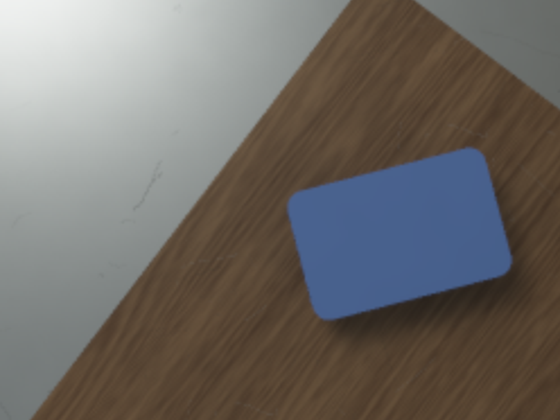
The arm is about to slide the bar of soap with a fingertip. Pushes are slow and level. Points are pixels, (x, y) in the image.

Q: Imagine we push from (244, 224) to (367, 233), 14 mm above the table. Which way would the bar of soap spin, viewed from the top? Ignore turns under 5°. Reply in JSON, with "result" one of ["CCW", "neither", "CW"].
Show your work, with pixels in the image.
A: In the image, it goes mostly right.
The center of mass is at (396, 233).
The push's line passes through the center of mass.
Pushing right, through the center of mass, slides it with almost no turn.
Answer: {"result": "neither"}
